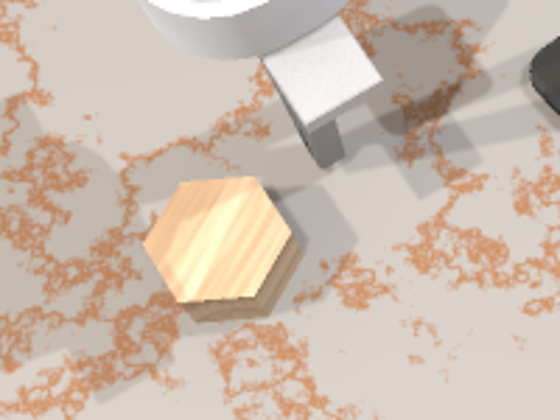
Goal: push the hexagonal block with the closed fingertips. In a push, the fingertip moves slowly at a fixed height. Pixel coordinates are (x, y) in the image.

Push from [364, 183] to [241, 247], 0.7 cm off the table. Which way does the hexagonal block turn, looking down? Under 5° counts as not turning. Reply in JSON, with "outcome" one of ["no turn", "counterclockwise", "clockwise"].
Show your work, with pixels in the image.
In the image, it goes mostly left.
The center of mass is at [225, 249]. Projected to the push's height, it's at [228, 254].
The push's line passes through the center of mass.
Pushing left, through the center of mass, slides it with almost no turn.
Answer: {"outcome": "no turn"}
